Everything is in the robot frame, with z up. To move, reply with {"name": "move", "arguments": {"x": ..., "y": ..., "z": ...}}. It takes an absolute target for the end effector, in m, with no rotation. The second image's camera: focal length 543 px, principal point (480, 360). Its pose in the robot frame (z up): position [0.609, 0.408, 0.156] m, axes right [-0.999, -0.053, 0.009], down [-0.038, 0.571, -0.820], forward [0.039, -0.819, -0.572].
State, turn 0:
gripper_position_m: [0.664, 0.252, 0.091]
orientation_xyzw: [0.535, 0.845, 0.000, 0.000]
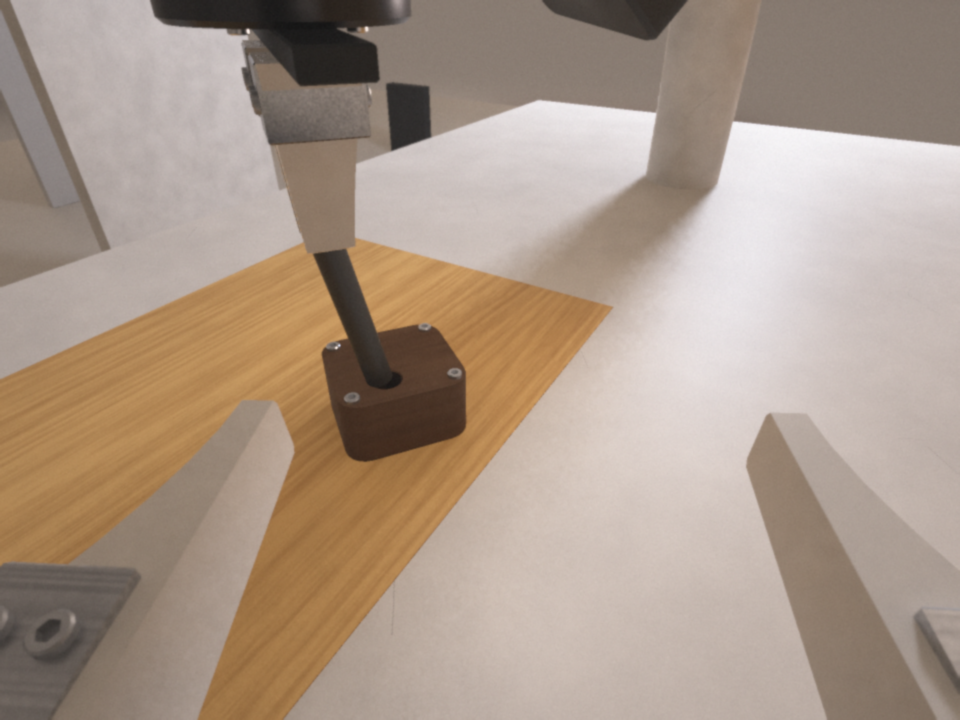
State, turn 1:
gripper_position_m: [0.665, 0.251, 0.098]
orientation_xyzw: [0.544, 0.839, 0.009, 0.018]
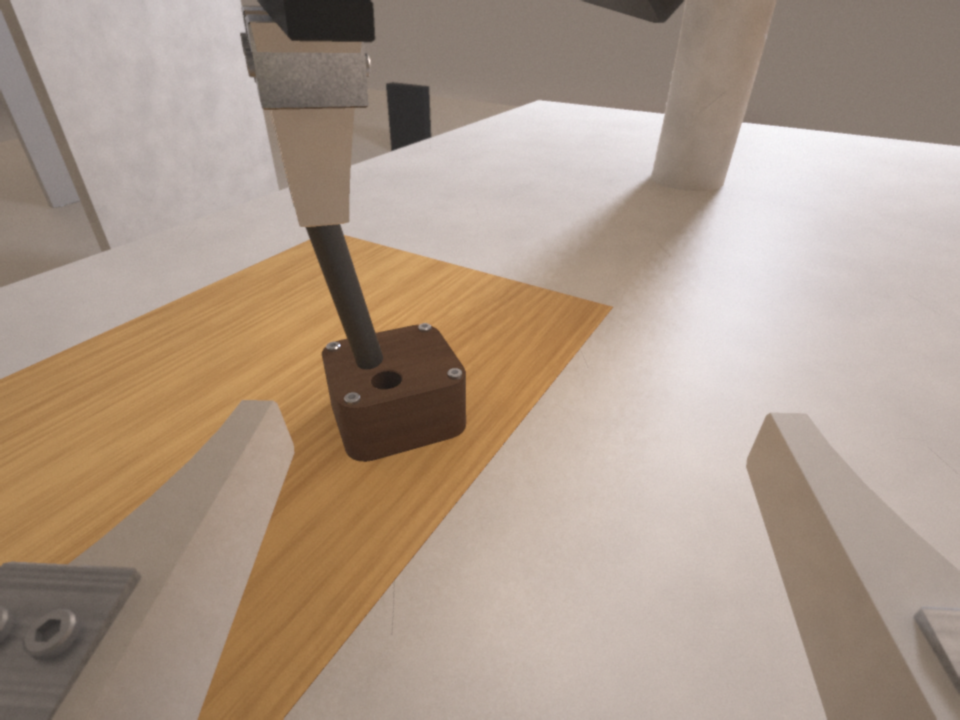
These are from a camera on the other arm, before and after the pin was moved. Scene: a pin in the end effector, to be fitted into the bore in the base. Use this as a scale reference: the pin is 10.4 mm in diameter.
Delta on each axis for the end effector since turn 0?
[0.001, -0.001, 0.007]

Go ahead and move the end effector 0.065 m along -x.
{"name": "move", "arguments": {"x": 0.600, "y": 0.251, "z": 0.098}}

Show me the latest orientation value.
[0.544, 0.839, 0.009, 0.018]
